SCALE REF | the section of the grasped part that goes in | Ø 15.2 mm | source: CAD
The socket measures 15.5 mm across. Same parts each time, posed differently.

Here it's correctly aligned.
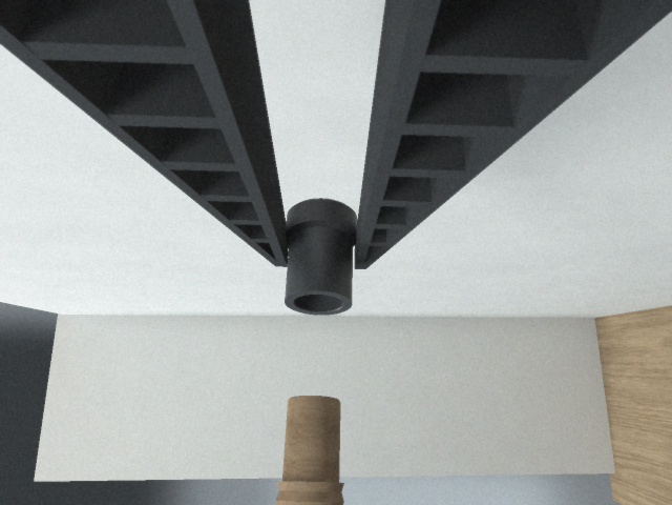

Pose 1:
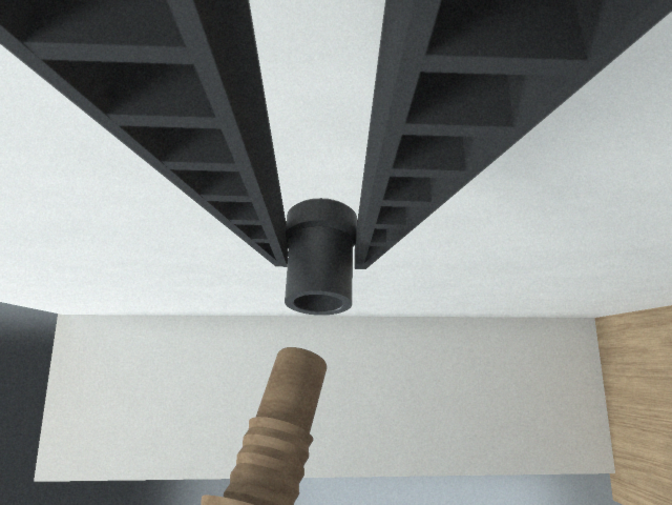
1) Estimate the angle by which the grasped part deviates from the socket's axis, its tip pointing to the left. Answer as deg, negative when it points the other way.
-13

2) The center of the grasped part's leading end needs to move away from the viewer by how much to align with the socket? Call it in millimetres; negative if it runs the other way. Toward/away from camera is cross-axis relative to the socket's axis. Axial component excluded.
1

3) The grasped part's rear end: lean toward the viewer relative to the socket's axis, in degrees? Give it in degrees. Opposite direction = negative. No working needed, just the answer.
11
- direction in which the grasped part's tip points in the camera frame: [0.23, -0.76, 0.61]

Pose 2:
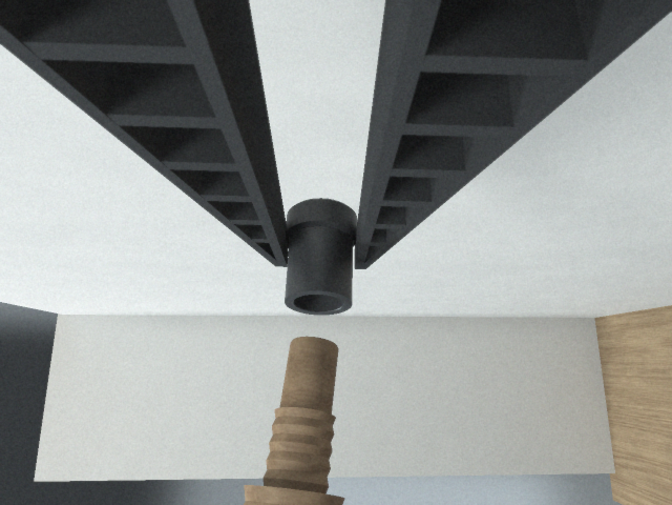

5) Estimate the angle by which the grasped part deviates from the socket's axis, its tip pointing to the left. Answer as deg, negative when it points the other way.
-5

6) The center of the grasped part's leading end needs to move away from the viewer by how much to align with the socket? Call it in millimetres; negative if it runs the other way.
-4

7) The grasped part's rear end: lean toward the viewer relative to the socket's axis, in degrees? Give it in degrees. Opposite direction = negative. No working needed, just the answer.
3
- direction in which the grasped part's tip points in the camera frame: [0.11, -0.86, 0.50]

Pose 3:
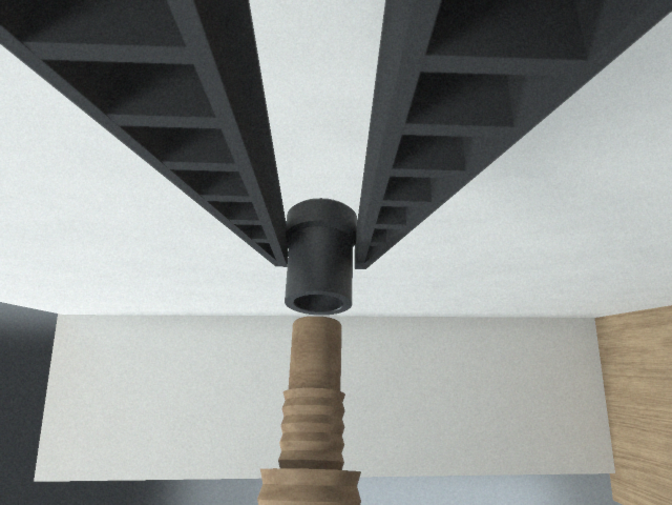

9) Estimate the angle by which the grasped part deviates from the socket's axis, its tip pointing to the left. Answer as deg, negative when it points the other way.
0

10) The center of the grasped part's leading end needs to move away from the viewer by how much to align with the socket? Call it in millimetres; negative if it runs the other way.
0

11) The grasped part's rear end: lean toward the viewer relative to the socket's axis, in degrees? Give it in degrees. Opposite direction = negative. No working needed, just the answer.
0
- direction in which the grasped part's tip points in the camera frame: [0.02, -0.89, 0.45]

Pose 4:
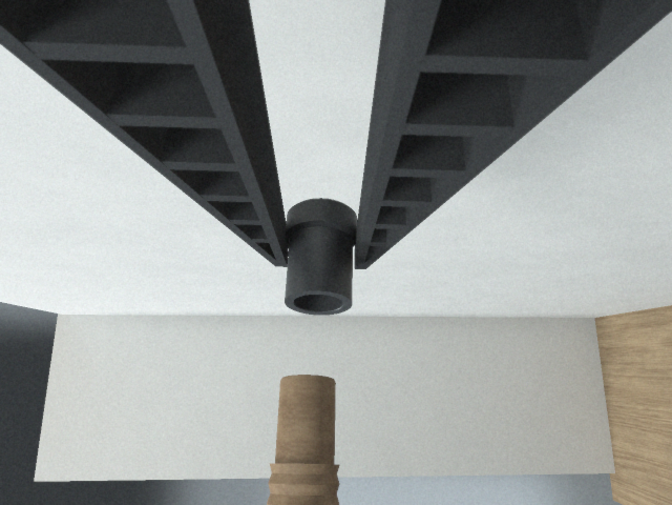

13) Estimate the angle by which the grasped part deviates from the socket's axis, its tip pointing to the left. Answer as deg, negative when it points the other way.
1

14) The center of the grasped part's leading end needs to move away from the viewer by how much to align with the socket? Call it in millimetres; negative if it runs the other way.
8

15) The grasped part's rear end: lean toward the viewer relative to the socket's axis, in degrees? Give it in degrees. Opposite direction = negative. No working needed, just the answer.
-2
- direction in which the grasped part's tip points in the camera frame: [0.02, -0.90, 0.43]
